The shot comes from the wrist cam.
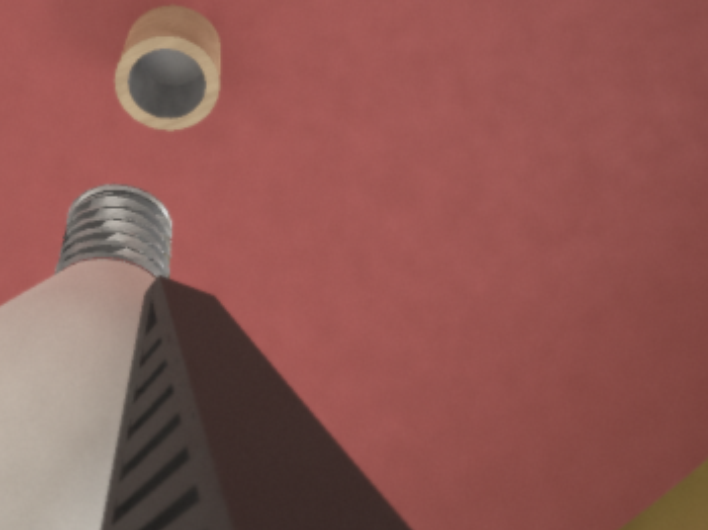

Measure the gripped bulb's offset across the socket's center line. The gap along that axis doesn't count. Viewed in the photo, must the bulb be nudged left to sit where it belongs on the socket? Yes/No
No

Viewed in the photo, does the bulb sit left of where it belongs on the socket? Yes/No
Yes

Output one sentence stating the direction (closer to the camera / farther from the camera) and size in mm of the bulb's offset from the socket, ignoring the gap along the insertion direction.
The bulb is 2 mm closer to the camera.

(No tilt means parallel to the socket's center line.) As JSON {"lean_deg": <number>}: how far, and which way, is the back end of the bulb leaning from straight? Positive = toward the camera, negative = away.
{"lean_deg": -4}

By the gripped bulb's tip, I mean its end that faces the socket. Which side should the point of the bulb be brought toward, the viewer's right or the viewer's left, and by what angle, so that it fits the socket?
The viewer's right, 3°

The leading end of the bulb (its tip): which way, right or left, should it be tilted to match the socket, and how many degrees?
Right, 3°
